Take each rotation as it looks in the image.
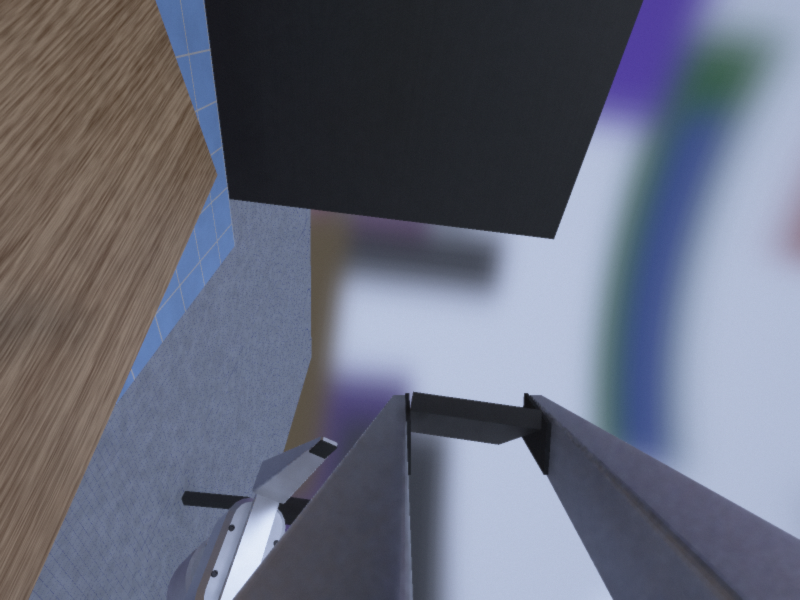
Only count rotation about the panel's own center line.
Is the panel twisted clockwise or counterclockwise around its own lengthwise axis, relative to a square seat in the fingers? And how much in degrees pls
Clockwise, 8°
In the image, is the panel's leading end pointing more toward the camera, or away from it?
Away
